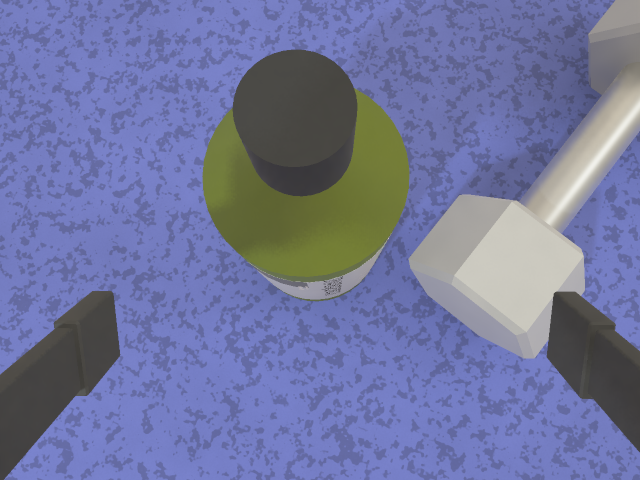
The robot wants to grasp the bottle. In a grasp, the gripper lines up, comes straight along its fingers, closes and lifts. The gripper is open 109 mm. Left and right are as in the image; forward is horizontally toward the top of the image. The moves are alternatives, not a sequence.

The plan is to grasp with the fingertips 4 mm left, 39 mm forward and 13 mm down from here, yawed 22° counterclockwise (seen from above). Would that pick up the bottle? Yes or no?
Yes

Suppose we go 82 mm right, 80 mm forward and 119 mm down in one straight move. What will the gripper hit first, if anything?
The bottle

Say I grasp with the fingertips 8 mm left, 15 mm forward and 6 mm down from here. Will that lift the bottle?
No.

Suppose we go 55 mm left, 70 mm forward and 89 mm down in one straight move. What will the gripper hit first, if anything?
The bottle

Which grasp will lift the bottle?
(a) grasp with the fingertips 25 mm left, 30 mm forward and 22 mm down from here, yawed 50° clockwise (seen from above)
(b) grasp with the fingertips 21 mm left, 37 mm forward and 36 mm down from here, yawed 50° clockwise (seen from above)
(b)

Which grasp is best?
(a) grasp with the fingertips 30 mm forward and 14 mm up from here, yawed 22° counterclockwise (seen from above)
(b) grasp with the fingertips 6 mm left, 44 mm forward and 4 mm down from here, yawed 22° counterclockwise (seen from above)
(b)
